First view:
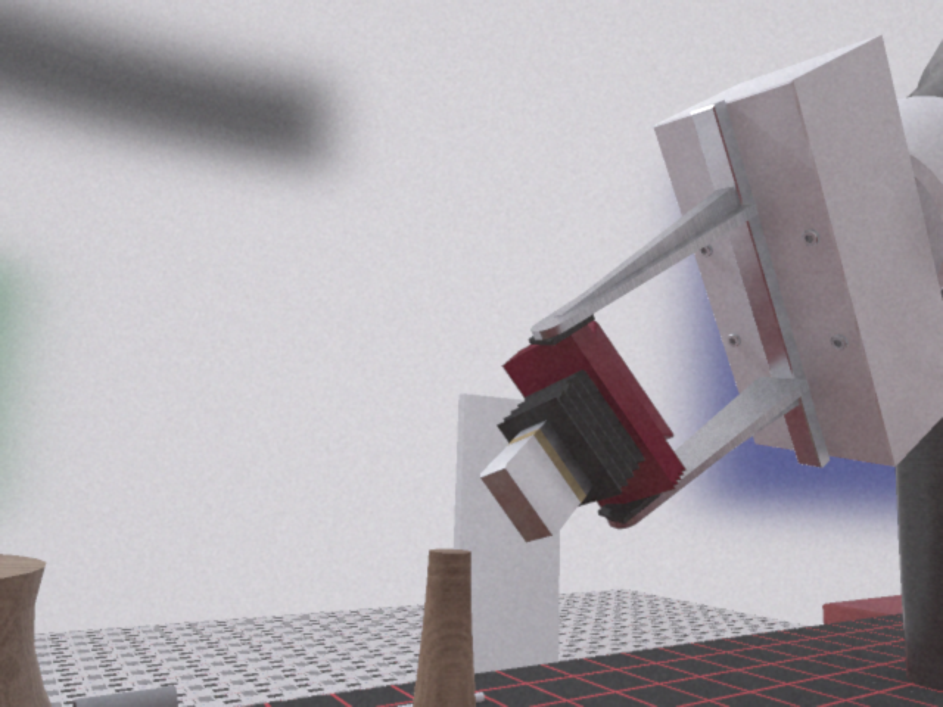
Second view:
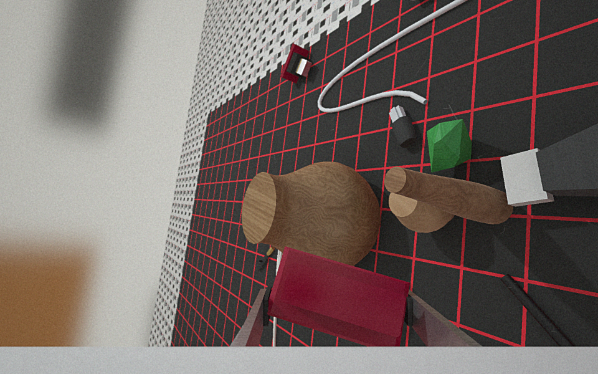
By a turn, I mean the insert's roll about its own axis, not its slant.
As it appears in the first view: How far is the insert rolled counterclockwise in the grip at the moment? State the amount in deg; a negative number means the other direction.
16.1
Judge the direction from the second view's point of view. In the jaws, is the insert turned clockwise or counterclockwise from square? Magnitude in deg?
clockwise, 16.1°
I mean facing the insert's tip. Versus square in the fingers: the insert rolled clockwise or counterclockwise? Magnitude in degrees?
counterclockwise, 16.1°
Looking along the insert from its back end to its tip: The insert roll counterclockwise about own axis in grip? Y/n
no
